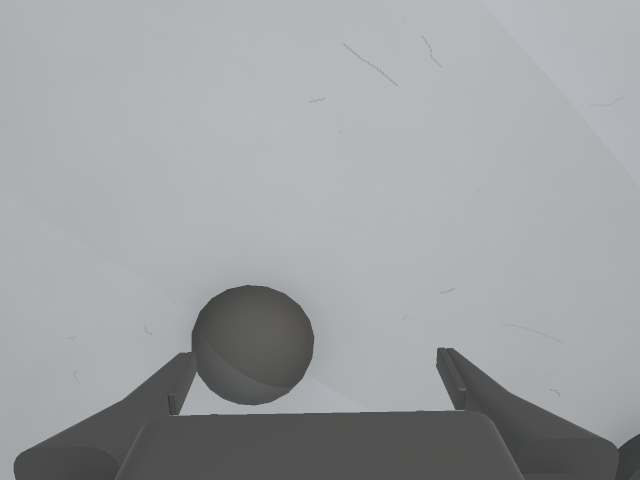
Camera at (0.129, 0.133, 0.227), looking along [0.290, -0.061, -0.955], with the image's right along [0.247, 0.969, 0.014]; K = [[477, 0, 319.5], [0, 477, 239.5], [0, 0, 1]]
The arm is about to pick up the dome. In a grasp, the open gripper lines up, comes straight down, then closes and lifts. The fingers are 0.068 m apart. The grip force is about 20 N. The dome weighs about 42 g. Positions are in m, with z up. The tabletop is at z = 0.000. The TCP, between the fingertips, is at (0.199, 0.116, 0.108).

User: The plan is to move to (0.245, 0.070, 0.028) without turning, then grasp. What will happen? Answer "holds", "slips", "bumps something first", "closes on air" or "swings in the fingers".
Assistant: slips

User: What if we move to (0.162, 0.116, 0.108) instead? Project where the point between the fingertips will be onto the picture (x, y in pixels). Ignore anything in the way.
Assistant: (281, 238)

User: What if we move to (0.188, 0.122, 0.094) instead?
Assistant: (328, 296)
